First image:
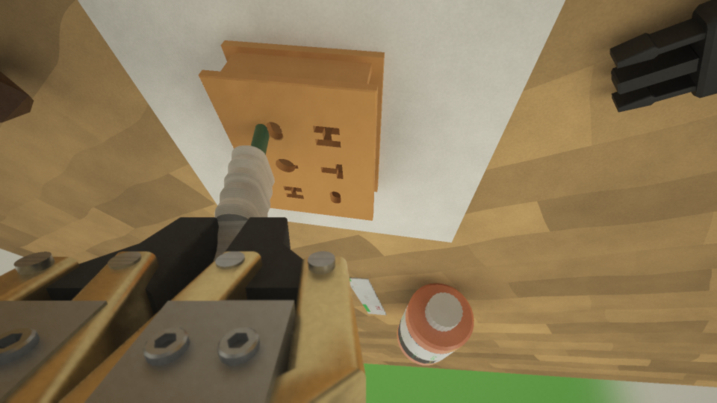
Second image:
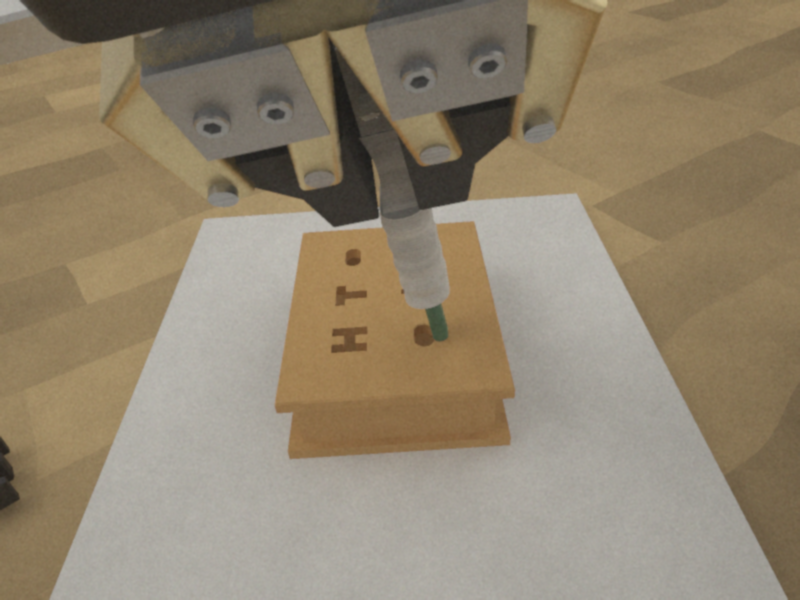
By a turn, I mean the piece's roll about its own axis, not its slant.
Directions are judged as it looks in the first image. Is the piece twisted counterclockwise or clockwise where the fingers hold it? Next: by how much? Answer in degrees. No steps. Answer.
0°
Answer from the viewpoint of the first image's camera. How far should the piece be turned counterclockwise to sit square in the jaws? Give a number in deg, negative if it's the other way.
0
